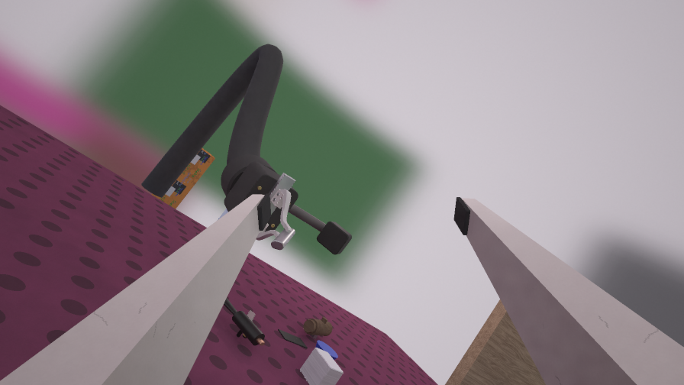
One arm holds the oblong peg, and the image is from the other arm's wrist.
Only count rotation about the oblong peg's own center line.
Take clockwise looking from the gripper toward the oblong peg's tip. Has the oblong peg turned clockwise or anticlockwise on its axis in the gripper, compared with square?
clockwise

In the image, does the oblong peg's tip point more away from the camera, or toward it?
toward

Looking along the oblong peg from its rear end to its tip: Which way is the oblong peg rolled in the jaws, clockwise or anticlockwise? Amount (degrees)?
clockwise, 21 degrees

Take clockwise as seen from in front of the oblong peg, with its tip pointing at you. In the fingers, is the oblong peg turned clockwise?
no

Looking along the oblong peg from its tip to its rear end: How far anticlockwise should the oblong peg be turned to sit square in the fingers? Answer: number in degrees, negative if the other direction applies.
-21
